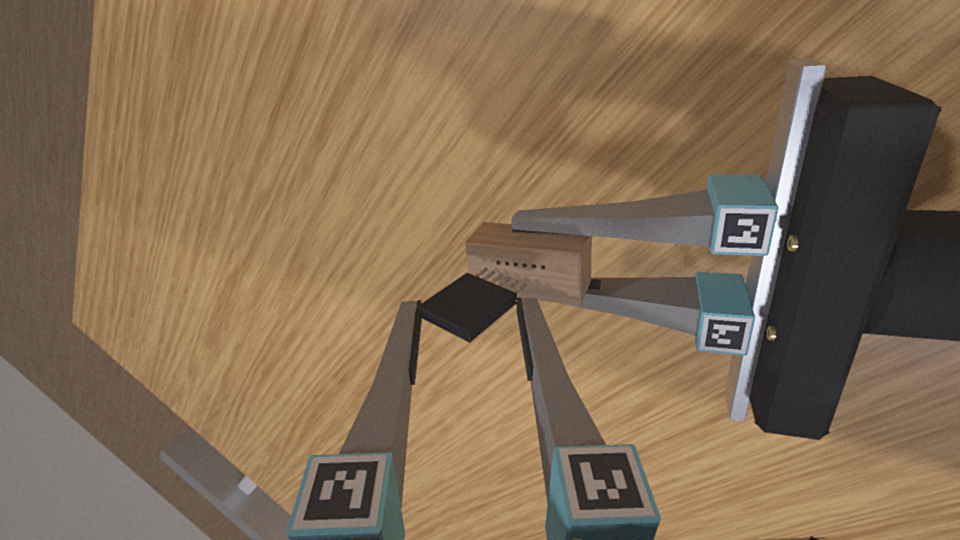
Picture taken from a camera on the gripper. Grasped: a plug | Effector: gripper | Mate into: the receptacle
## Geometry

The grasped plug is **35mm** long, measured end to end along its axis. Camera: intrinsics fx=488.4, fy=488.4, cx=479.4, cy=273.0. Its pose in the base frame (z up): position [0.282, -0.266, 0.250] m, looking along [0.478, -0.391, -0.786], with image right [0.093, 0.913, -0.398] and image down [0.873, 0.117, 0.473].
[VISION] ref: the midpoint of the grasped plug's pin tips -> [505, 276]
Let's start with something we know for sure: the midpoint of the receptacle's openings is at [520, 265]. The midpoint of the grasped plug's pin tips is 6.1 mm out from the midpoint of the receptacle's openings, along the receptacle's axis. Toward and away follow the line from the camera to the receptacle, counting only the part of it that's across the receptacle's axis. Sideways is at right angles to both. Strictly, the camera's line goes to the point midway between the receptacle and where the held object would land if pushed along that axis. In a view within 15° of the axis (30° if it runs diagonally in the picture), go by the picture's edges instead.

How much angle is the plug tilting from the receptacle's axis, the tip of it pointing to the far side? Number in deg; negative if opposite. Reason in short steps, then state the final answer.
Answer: Tip at [505, 276]
30 mm back along its center line: [452, 316]
If it were straight, that would be at [474, 322]
The difference has a component of 10.3 px to the far side
At about 2.29 px/mm, that's 10.3 / 2.29 = 4.5 mm
Its tail end leans asin(4.5 / 30) = 9° that way, so its tip points to the near side
So: -9
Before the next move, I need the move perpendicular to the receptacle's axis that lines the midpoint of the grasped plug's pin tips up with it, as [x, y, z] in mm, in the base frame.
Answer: [-2.0, 3.8, -0.1]
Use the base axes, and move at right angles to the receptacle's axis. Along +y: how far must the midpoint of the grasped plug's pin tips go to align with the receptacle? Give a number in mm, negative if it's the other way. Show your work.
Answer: Move right ≈ 2.2 mm, along [0.54, 0.84, -0.02]
Move to the far side ≈ -3.7 mm, along [0.84, -0.54, 0.01]
y: 2.2 × 0.84 + -3.7 × -0.54 = 3.8 mm
So: 3.8
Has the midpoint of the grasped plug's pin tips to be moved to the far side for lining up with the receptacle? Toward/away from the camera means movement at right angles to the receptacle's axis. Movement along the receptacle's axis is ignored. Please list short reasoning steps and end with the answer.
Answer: Tip at [505, 276], receptacle at [520, 265]
Gap along the axis ≈ 6.1 mm
Pushed straight in, it lands at [510, 268]
Its miss has a component of 8.2 px to the far side
Scale that way ≈ 2.21 px/mm
Offset = 8.2 / 2.21 = 3.7 mm
So: No
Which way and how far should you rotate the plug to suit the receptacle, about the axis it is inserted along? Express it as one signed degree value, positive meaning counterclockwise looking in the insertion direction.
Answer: +6°
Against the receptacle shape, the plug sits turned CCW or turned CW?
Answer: CW
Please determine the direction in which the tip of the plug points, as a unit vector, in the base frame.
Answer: [-0.01, 0.25, -0.97]
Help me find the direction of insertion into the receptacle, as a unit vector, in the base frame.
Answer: [0.00, -0.03, -1.00]
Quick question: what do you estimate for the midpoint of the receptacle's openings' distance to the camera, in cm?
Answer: 18.3 cm
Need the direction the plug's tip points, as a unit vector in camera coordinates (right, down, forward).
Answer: [0.61, -0.43, 0.66]
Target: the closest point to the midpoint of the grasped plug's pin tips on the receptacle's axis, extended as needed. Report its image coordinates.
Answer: [515, 273]
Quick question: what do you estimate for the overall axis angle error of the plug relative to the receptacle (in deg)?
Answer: 16 degrees
